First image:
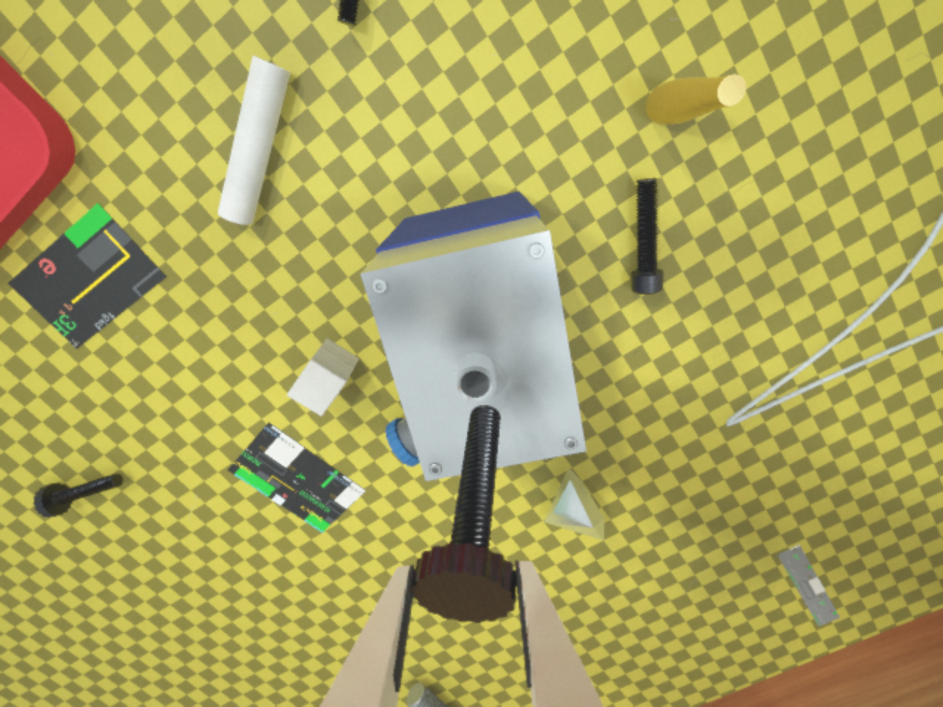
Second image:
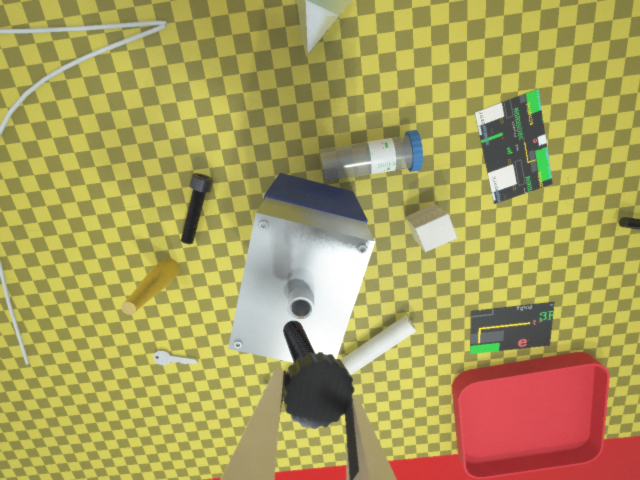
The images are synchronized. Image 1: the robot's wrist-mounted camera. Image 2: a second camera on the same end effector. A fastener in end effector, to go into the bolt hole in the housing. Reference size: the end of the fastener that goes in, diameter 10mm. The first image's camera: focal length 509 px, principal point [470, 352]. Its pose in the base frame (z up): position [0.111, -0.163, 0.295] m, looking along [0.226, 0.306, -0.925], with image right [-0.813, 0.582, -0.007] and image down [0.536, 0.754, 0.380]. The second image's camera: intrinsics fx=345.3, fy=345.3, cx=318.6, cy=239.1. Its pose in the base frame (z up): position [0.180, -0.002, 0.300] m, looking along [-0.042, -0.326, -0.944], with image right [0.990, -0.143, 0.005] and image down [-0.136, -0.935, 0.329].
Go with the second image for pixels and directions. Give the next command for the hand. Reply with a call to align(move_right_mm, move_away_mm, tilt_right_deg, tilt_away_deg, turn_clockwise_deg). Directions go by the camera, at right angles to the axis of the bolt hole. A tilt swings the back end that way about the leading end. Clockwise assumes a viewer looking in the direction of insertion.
align(3.1, 1.1, -12, 13, 0)

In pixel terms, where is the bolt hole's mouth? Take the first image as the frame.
[475, 385]

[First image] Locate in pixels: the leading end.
[485, 415]

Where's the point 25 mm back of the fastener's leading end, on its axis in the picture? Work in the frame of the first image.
[477, 480]

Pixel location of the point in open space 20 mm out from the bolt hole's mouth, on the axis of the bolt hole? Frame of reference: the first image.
[475, 413]

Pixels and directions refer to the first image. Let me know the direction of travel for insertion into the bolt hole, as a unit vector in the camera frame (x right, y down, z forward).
[0.01, -0.38, 0.92]

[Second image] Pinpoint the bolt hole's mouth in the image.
[300, 309]

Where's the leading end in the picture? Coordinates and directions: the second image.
[292, 329]

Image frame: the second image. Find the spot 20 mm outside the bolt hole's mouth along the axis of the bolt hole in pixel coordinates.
[298, 330]

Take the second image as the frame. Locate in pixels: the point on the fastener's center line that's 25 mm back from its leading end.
[301, 351]

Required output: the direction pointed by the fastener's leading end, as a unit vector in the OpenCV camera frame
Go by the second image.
[-0.23, -0.12, 0.97]

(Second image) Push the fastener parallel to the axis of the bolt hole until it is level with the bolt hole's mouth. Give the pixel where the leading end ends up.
[295, 307]

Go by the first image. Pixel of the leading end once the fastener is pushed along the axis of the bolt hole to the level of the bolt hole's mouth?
[484, 385]

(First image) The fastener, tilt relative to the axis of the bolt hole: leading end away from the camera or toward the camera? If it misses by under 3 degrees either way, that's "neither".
Toward

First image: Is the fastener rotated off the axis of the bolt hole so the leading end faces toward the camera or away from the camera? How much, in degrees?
Toward, 16.4 degrees

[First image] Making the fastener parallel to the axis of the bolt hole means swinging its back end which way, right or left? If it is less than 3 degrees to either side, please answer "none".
Right

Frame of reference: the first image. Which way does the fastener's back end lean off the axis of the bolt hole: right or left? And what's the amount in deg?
Left, 6.5 degrees
